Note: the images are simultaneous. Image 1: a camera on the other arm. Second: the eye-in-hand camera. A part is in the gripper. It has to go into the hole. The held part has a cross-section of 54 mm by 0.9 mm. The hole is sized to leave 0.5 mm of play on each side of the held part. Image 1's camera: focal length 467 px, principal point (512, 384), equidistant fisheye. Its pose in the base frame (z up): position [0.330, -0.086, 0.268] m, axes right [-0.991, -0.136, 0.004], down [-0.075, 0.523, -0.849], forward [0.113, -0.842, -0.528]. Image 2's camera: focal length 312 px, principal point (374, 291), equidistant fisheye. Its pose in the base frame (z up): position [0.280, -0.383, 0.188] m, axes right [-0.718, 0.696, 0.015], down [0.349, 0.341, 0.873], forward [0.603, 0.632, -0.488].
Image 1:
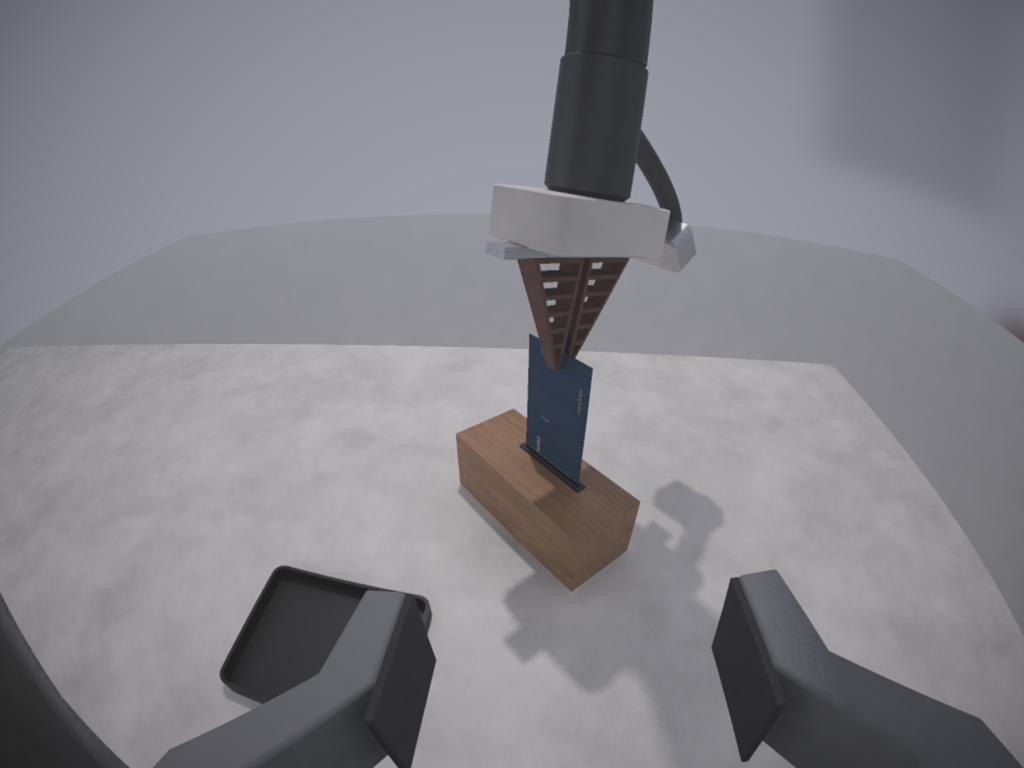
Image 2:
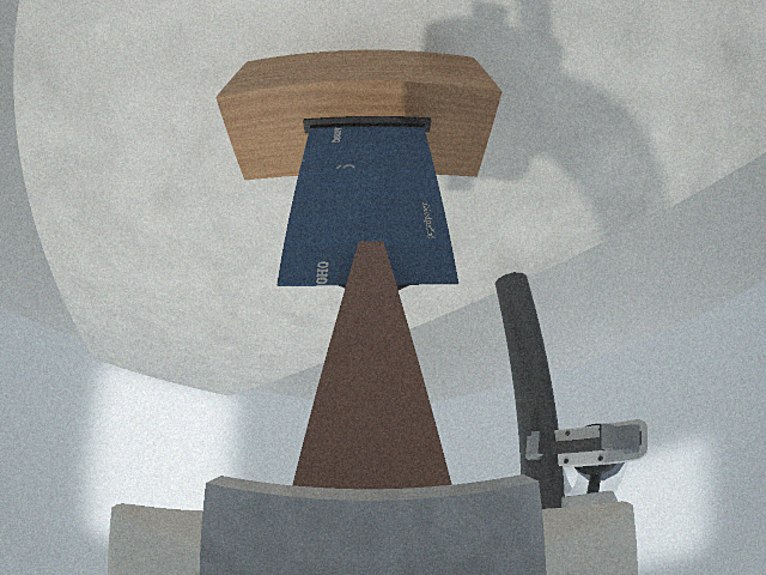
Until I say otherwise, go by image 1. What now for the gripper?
It's lined up and straight, so guide it straight in.
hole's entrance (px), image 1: (551, 464)
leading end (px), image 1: (551, 461)
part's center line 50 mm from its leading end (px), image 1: (555, 401)
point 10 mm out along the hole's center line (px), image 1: (551, 453)
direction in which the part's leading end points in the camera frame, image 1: [-0.01, 0.85, 0.53]
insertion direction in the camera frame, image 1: [0.00, 0.85, 0.53]
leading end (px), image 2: (366, 127)
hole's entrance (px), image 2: (367, 124)
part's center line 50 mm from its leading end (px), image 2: (367, 198)
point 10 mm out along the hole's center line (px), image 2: (367, 135)
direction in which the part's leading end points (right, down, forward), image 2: [-0.02, -0.87, 0.49]
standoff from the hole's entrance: 3 mm
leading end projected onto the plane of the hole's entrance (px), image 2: (366, 124)
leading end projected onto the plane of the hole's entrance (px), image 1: (551, 464)
